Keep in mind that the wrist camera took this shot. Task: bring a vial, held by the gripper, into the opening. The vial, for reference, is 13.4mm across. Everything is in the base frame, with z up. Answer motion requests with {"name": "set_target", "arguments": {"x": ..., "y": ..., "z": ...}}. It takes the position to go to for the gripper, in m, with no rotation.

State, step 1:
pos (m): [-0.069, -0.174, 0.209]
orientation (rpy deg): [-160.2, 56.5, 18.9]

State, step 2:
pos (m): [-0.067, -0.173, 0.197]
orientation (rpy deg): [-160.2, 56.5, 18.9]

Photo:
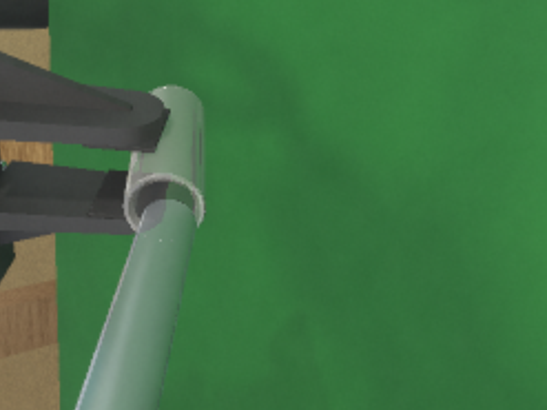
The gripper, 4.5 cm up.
{"name": "set_target", "arguments": {"x": -0.067, "y": -0.173, "z": 0.242}}

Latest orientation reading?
[-160.2, 56.5, 18.9]
